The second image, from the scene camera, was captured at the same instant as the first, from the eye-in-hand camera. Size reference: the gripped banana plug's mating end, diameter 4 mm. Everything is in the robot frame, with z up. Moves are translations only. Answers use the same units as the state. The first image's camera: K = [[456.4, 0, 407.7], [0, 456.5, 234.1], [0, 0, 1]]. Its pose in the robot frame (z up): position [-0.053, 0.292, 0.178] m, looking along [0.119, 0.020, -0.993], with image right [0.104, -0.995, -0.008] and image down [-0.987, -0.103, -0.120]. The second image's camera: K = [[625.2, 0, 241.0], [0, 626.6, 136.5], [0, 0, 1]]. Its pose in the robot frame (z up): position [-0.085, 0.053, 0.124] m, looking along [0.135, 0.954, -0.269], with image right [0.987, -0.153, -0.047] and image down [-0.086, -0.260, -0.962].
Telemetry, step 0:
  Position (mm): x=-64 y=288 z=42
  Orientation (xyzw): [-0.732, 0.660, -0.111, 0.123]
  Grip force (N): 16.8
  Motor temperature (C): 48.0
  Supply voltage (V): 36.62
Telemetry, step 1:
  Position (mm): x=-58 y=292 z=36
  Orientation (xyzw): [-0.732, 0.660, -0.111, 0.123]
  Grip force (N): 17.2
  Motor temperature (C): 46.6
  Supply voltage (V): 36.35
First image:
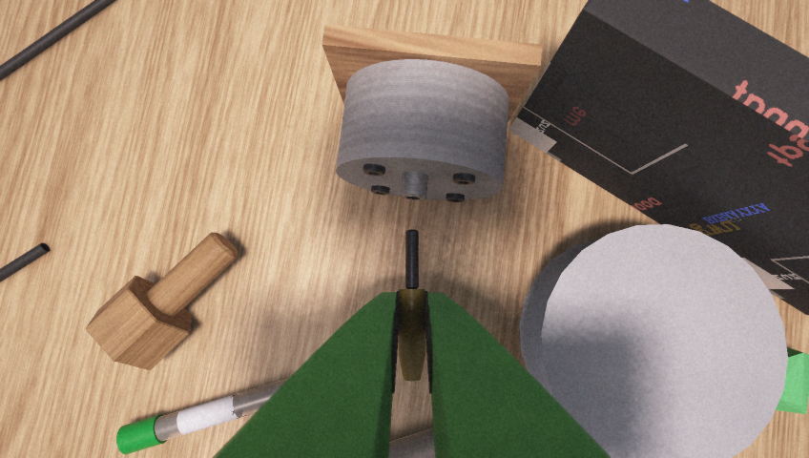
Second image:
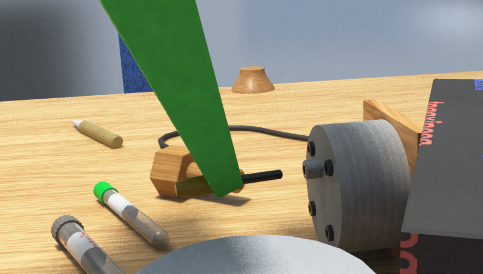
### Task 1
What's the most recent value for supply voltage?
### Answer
36.35 V

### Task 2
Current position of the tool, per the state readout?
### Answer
x=-58 y=292 z=36

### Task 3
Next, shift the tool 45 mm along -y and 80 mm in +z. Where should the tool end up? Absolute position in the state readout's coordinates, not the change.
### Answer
x=-58 y=247 z=116

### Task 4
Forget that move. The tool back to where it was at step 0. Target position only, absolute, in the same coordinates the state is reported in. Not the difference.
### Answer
x=-64 y=288 z=42
